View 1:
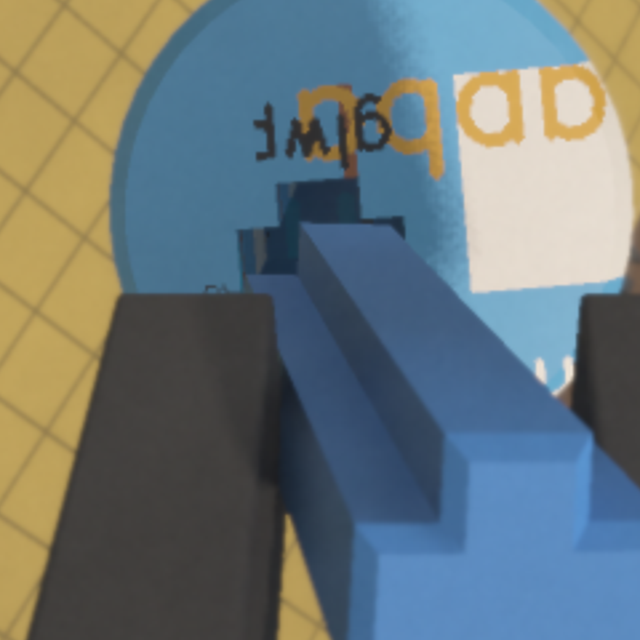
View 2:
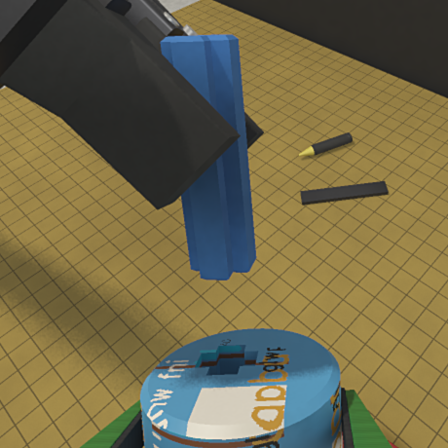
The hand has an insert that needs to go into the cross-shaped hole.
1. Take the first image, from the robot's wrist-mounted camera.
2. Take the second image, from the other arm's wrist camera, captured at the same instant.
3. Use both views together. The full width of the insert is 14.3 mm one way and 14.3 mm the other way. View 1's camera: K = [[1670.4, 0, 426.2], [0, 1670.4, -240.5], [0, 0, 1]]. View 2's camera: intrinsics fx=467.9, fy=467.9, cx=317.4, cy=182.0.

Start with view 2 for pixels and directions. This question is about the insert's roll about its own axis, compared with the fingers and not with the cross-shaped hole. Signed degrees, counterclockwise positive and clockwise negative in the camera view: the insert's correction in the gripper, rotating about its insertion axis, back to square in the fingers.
3°
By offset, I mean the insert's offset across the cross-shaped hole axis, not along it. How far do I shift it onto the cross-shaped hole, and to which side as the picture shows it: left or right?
0.7 mm to the left
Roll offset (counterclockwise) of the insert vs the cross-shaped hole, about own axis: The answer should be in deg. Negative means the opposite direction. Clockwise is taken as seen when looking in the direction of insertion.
-8
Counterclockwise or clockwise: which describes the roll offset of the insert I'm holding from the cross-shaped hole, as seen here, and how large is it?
Clockwise, 8°.
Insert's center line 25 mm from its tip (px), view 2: (214, 168)
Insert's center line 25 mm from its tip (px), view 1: (397, 417)
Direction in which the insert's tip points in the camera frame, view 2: [0.03, 0.95, 0.32]
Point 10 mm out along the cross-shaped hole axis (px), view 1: (316, 291)
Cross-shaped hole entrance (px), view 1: (323, 265)
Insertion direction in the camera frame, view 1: [0.00, 0.08, 1.00]
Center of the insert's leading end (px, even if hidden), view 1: (337, 319)
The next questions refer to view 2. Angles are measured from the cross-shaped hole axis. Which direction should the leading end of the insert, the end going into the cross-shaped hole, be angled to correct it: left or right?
left
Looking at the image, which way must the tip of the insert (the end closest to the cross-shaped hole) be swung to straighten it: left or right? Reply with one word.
left
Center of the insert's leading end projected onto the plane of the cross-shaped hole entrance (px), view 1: (352, 248)
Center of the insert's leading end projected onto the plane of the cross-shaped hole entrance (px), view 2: (230, 364)
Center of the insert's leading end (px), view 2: (224, 267)
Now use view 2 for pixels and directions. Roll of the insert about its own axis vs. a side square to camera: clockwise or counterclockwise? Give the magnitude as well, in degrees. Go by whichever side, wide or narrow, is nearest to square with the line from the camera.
20 deg clockwise
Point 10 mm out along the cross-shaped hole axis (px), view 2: (225, 321)
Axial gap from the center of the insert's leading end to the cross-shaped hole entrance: 25.0 mm
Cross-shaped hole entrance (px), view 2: (227, 359)
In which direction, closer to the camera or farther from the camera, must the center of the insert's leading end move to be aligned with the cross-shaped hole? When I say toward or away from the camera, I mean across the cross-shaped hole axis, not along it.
Farther
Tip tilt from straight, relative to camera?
11° away from the camera.
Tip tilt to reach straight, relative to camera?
11° toward the camera.
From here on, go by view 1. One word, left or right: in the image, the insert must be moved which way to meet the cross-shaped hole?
left
